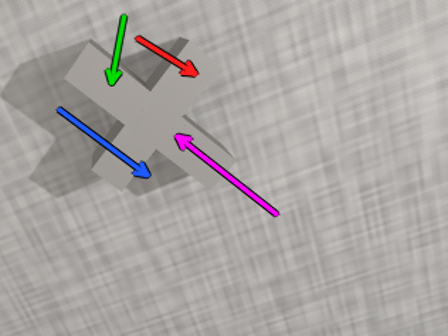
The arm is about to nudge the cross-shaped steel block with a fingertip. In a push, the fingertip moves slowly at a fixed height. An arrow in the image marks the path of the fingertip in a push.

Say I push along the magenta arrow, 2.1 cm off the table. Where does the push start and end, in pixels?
From (276, 214) to (177, 136)

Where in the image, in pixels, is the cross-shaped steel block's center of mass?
(150, 114)

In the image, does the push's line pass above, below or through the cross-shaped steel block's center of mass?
Through it

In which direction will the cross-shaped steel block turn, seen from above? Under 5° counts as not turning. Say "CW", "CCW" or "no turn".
no turn
